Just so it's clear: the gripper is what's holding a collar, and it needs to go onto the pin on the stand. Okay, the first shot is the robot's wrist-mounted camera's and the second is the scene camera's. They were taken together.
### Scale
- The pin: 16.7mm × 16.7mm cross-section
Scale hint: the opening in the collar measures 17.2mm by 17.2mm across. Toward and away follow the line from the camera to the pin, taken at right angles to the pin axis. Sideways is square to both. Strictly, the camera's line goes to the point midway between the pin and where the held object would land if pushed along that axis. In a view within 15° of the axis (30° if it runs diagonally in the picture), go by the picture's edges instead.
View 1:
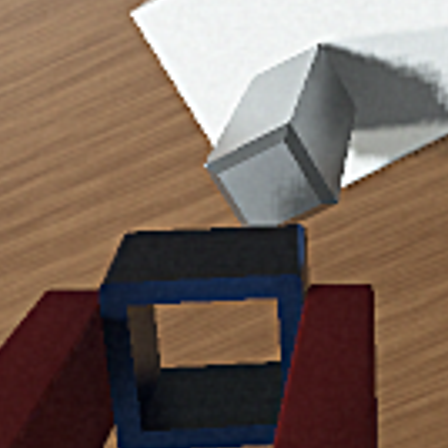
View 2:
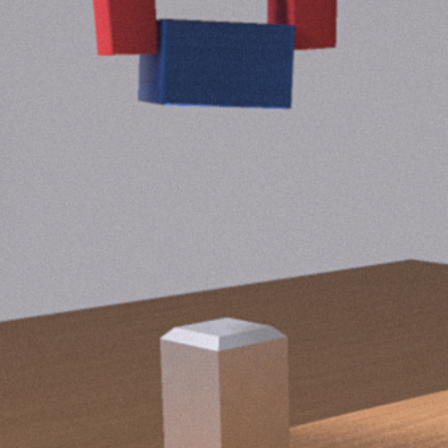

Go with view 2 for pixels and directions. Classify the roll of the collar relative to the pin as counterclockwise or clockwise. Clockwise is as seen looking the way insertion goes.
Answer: Clockwise
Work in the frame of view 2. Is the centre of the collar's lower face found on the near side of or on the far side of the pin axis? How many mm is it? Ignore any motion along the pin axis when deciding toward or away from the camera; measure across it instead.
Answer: Near side, 0.6 mm
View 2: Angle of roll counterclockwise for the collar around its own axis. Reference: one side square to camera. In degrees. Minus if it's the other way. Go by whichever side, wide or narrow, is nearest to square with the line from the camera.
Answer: 13.0
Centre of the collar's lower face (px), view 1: (221, 307)
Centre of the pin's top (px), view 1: (269, 189)
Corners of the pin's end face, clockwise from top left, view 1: (217, 174), (283, 141), (321, 203), (256, 235)
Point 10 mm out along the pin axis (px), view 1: (261, 212)
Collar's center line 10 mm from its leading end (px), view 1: (212, 347)
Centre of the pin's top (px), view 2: (223, 326)
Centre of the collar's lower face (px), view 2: (212, 105)
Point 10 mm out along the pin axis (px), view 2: (221, 273)
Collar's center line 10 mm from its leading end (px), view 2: (214, 47)
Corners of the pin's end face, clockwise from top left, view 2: (174, 327), (227, 317), (271, 326), (219, 336)
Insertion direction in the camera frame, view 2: [0.03, 0.98, 0.19]
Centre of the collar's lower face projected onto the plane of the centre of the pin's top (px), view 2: (219, 327)
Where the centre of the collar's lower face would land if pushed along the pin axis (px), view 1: (265, 191)
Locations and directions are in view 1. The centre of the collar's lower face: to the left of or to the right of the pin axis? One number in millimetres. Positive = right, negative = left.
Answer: -0.6
